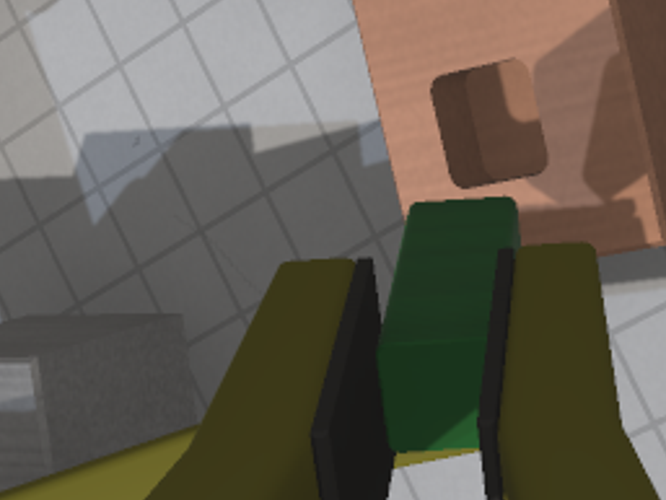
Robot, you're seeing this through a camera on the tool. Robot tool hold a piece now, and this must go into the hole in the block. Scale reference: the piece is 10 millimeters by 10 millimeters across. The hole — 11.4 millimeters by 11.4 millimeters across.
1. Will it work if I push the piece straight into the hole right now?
Not yet. Swing the piece's tail end 20° toward the top of the picture and 23° further from the camera, pivoting on its tip. Roll it 13° anticlockwise, as seen from its tail end. Shift the piece 10.7 mm toward the top of the picture. Then push it straight in.
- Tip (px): (467, 247)
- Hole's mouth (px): (488, 124)
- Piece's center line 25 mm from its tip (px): (448, 370)
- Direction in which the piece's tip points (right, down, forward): [-0.07, -0.41, 0.91]
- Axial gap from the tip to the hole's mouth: 9.7 mm
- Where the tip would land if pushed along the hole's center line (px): (519, 230)
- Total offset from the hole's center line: 10.7 mm
